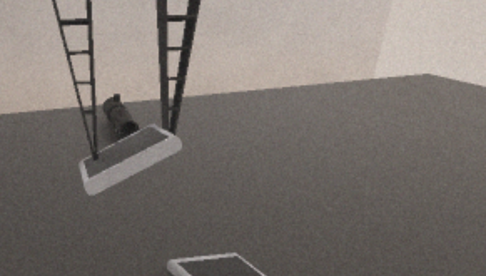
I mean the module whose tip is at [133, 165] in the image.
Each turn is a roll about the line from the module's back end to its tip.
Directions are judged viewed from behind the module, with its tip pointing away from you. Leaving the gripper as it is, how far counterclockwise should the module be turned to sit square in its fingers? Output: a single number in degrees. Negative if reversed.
24
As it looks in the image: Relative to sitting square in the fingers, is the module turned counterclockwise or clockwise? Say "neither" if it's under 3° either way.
Counterclockwise
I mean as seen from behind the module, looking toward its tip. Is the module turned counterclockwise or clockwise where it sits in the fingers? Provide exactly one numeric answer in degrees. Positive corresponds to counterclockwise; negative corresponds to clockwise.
-24
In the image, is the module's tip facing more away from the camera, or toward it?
Toward
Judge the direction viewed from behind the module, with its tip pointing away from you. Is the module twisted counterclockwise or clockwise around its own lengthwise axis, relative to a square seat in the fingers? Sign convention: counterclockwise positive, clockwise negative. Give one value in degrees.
-24
